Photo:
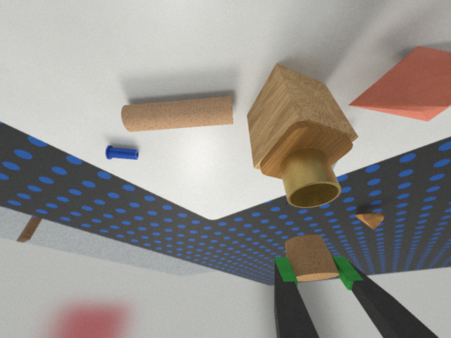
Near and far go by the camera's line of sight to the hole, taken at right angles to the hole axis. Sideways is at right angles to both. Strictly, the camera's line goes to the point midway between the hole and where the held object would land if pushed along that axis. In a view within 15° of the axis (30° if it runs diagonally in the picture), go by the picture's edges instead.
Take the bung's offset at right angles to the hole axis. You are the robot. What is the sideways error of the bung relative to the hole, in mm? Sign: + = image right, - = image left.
-15.1 mm
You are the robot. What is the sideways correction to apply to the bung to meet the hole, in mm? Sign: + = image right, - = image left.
+15.1 mm
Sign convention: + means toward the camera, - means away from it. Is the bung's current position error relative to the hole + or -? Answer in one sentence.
The error is -.
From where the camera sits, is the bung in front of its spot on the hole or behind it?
behind
